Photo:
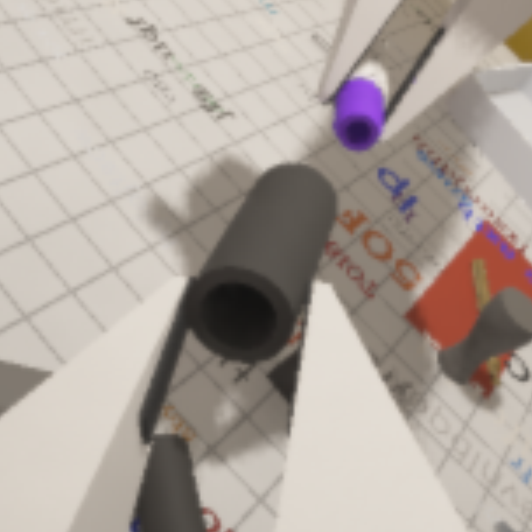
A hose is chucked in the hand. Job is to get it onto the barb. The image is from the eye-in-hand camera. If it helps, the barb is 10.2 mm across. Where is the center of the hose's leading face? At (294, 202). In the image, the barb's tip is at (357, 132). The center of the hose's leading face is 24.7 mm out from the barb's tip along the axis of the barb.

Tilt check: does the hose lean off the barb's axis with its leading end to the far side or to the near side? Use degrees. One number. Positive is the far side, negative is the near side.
-1
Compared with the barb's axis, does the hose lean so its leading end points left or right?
right
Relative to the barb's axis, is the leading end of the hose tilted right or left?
right
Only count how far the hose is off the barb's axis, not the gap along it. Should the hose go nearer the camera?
Yes
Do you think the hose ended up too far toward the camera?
No
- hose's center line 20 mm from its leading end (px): (269, 254)
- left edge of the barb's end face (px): (337, 129)
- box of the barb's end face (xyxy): [337, 113, 378, 151]
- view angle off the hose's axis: 26°
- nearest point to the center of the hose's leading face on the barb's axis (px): (355, 179)
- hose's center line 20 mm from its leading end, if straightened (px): (284, 254)
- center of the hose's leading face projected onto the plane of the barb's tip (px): (305, 153)
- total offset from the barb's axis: 11.3 mm
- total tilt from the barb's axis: 7°
